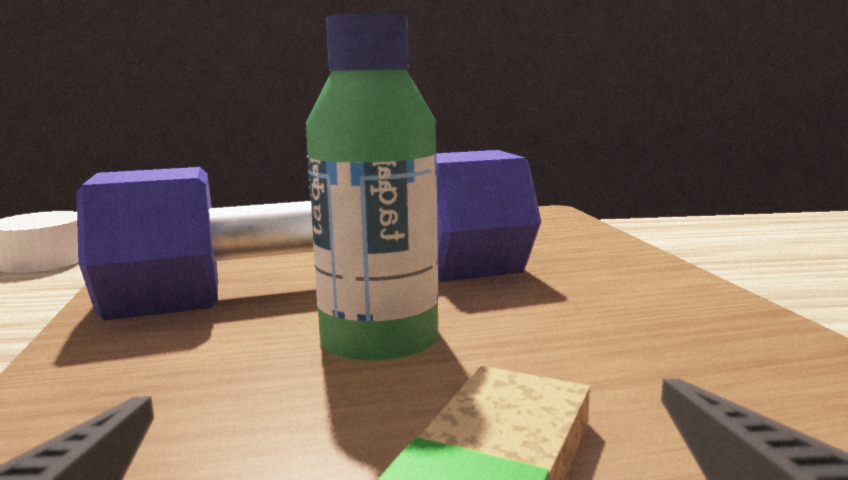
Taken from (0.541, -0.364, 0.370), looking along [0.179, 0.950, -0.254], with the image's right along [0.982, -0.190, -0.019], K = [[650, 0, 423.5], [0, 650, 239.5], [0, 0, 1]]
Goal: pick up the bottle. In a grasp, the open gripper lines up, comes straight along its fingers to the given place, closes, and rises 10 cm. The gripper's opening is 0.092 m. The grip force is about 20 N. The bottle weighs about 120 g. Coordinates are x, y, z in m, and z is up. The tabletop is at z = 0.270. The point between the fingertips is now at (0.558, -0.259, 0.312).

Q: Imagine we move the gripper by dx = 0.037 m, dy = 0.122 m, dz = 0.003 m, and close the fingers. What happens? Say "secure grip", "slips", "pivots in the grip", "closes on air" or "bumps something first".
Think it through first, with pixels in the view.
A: Open fingertips: (327, 225) and (577, 218)
Their height above the table: 0.045 m
Way in: a finger hits the bottle at (324, 238).
Answer: bumps something first

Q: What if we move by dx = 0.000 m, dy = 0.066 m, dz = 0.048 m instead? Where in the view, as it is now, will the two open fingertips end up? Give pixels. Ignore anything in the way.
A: (182, 112) and (539, 104)

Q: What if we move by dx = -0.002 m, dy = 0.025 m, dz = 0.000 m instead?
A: (167, 351) and (592, 337)
